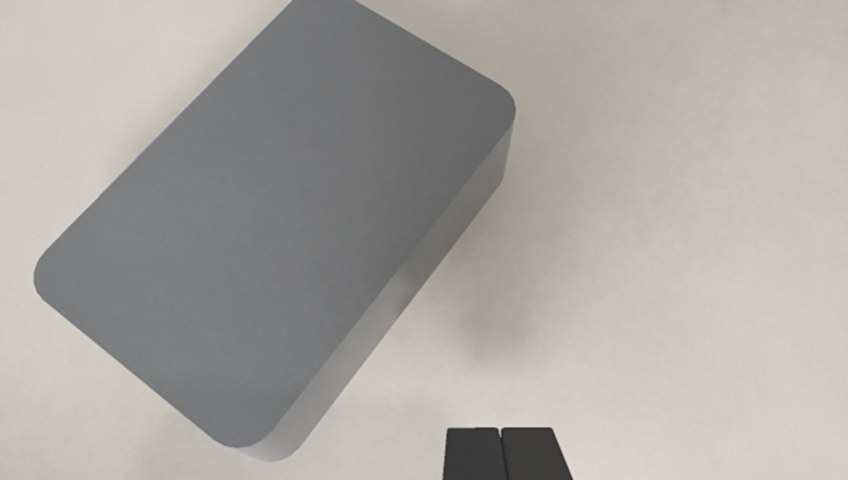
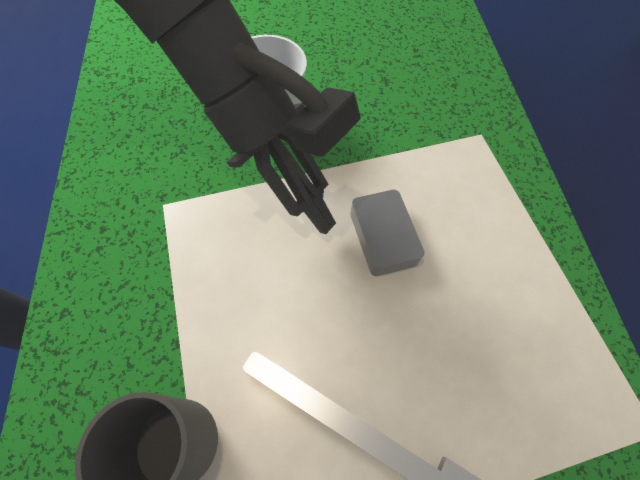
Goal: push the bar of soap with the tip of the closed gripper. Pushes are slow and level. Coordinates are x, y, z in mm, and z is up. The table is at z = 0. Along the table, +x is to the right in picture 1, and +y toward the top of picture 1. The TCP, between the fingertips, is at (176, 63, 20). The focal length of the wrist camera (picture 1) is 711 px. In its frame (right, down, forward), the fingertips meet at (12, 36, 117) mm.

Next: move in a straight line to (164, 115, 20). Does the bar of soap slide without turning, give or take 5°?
No

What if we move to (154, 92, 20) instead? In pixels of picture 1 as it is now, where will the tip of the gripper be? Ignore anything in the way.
(368, 291)
